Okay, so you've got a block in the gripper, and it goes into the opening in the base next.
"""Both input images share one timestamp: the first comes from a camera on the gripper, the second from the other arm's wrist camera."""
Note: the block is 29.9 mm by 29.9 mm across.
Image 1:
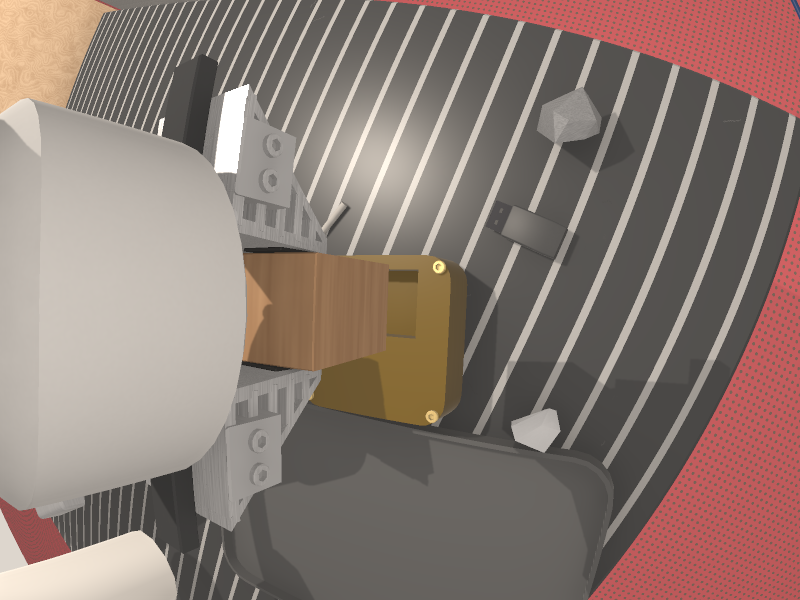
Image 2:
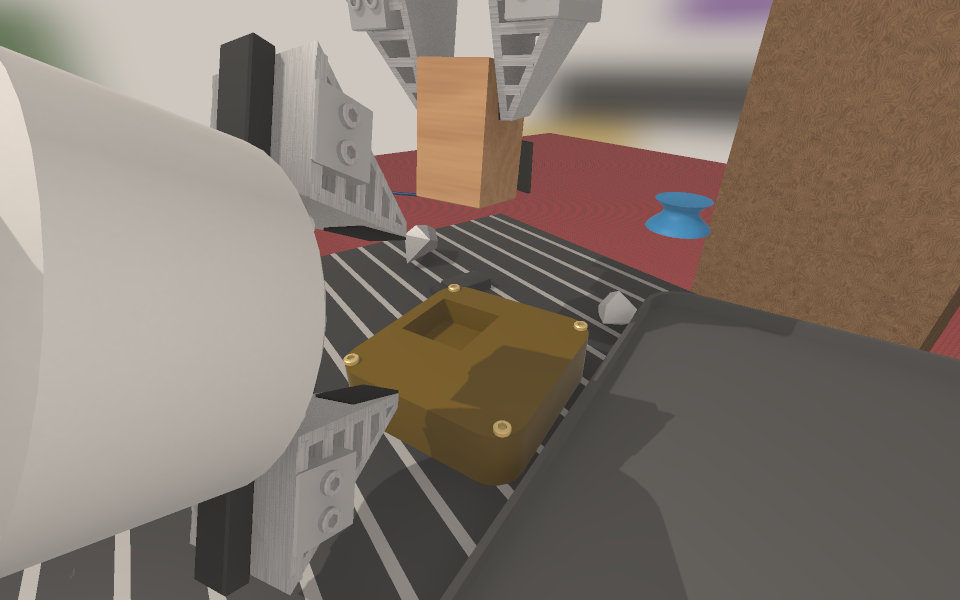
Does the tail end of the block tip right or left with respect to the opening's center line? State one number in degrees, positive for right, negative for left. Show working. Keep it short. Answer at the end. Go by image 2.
Leading end at (467, 197)
30 mm back along its center line: (471, 119)
If it were straight, that would be at (466, 119)
The difference has a component of 5.8 px right
At about 2.6 px/mm, that's 5.8 / 2.6 = 2.2 mm
Its tail end leans asin(2.2 / 30) = 4° that way, so its leading end points left
Answer: 4
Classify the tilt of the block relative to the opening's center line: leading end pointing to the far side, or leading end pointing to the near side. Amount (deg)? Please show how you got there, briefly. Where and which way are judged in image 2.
If it were straight, the block would be seen about 74° from end-on
It's seen about 79° from end-on
Its tail end leans 79 - 74 = 5° to the far side, so its leading end points to the near side
Answer: 5 degrees to the near side
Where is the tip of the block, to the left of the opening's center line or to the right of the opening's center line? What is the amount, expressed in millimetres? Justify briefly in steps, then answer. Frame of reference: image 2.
Leading end at (467, 197), opening at (451, 322)
Gap along the axis ≈ 54.2 mm
Pushed straight in, it lands at (469, 308)
Its miss has a component of 18.0 px right
Scale that way ≈ 2.13 px/mm
Offset = 18.0 / 2.13 = 8.5 mm
Answer: 8.5 mm right
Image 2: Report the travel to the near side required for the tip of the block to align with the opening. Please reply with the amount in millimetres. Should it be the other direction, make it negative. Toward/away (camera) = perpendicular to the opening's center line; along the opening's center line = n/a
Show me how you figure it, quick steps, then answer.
Image 2: leading end at (467, 197), opening at (451, 322)
Image 1: leading end at (349, 305), opening at (386, 302)
Let g be the gap along the axis, d the offset away from image 2's camera, and s the offset to the right in image 2
s ≈ 8.5 mm
In image 2 it looks 51.6 mm out along the axis: 0.84 g + 0.54 d - 0.01 s = 51.6
In image 1 it looks 13.4 mm out along the axis: 0.47 g - 0.74 d - 0.47 s = 13.4
Solving: g = 54.4 mm, d = 11.1 mm
Answer: 11.1
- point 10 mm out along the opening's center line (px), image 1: (376, 302)
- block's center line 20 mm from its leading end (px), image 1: (321, 306)
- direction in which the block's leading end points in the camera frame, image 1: [0.34, -0.01, 0.94]
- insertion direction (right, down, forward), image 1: [0.44, 0.01, 0.90]
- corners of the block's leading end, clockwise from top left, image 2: (416, 196), (458, 188), (515, 198), (479, 209)
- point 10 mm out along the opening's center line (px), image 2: (451, 303)
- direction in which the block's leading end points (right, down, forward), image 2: [-0.06, 0.90, 0.42]
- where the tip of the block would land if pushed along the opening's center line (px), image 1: (412, 305)
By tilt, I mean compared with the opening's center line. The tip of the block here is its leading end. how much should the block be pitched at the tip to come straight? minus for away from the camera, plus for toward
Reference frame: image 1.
+6°
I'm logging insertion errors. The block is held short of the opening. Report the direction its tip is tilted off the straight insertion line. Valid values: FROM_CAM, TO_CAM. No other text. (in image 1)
FROM_CAM
